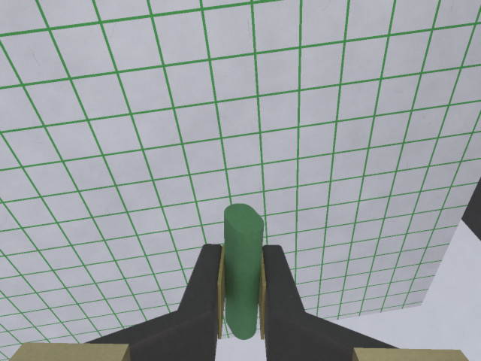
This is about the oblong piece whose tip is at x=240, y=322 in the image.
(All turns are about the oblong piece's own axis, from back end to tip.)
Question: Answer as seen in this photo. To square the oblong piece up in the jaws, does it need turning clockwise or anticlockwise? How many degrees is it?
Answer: 30 degrees clockwise
